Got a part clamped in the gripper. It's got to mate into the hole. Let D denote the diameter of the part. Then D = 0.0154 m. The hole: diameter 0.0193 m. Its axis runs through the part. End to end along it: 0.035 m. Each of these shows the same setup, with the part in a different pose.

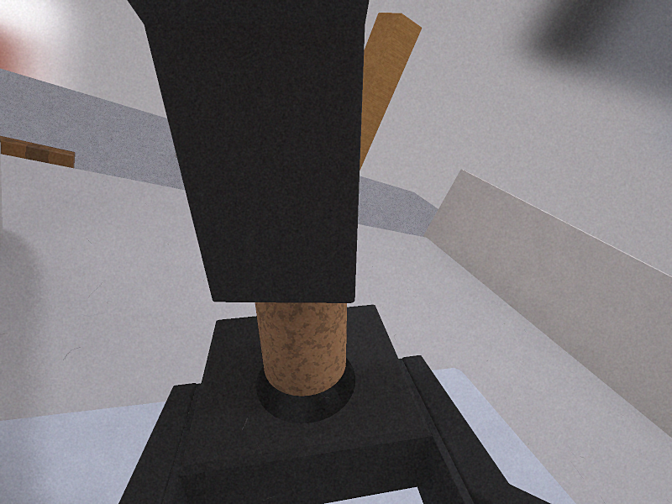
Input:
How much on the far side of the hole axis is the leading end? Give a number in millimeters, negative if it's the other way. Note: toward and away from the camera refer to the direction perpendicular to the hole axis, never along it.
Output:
0
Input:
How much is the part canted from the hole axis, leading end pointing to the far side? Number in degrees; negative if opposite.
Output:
0
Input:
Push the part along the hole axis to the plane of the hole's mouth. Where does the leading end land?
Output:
[306, 378]
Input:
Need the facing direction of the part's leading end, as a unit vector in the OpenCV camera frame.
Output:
[0.00, 0.88, 0.47]
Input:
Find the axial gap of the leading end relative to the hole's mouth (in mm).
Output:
4

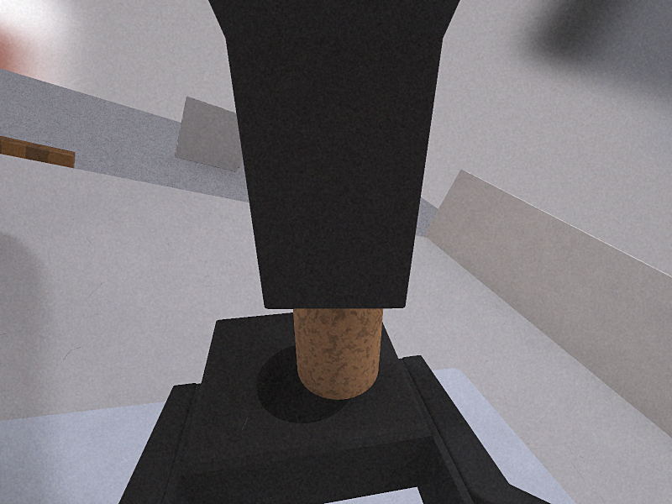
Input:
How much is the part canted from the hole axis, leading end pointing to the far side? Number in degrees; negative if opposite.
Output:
0
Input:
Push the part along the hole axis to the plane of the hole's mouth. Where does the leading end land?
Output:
[337, 378]
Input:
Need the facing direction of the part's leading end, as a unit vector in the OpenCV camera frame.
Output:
[0.00, 0.88, 0.47]
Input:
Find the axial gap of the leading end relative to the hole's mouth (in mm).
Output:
3

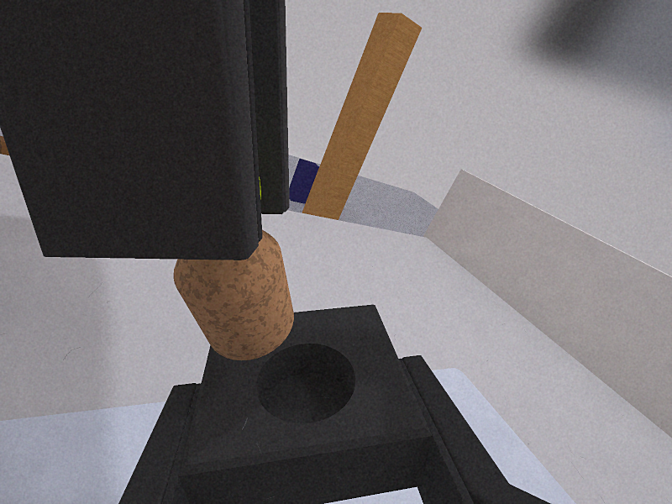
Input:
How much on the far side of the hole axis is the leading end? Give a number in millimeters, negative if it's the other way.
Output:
3
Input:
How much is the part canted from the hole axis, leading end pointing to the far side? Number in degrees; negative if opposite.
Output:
17
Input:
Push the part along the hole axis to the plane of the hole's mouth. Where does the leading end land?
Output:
[259, 375]
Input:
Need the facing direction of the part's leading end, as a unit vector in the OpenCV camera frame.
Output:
[0.03, 0.70, 0.72]
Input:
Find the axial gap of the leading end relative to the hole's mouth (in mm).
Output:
14

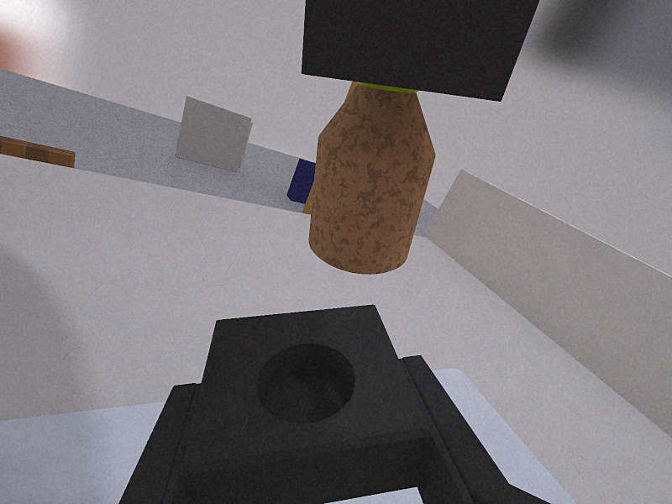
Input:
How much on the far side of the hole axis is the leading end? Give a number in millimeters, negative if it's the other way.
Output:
0
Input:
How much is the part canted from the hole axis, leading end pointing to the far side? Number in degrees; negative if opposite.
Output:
4
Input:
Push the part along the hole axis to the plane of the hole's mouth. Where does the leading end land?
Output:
[353, 378]
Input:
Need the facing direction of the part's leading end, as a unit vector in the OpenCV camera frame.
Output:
[-0.12, 0.84, 0.52]
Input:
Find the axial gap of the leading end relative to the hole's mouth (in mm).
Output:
29

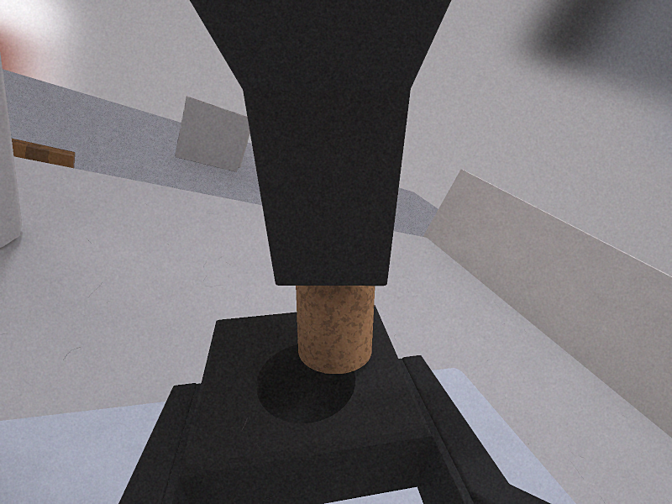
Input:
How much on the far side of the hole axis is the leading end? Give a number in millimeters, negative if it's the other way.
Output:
6
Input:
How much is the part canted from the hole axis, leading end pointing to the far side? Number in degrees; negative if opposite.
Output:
-7
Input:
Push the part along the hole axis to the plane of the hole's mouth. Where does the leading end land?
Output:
[334, 354]
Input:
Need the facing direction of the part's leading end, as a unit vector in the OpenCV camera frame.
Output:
[-0.01, 0.94, 0.35]
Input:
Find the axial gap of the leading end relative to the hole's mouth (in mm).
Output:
1

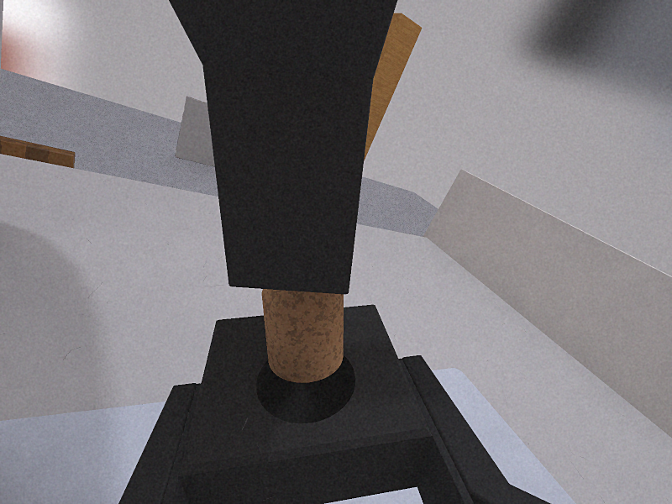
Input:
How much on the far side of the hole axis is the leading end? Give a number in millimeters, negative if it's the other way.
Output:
5
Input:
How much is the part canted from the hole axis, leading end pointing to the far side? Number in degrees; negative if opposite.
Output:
-5
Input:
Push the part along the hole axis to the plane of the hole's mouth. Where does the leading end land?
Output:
[306, 359]
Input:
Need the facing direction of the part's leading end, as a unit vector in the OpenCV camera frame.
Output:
[0.00, 0.92, 0.39]
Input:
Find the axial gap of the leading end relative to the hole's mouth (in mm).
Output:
1

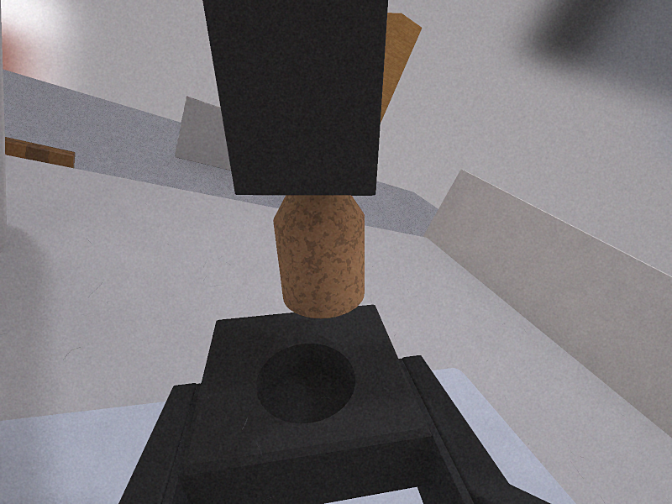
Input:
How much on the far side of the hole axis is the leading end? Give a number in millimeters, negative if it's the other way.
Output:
6
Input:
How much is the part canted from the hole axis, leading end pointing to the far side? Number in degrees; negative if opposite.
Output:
-2
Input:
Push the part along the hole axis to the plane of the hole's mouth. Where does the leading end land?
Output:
[325, 355]
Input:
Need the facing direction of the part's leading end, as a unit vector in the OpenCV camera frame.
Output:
[0.04, 0.90, 0.44]
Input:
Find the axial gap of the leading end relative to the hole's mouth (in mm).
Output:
16

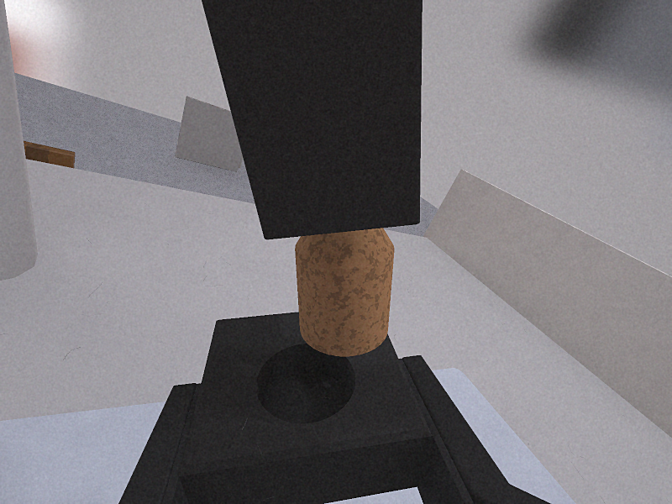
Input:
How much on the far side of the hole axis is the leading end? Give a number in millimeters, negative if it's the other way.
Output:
-1
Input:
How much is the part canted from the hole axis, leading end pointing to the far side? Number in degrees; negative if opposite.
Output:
-2
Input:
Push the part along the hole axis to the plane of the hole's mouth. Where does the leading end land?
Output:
[343, 380]
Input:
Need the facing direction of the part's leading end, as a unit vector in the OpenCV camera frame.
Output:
[0.00, 0.90, 0.43]
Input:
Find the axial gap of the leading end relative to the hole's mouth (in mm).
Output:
13
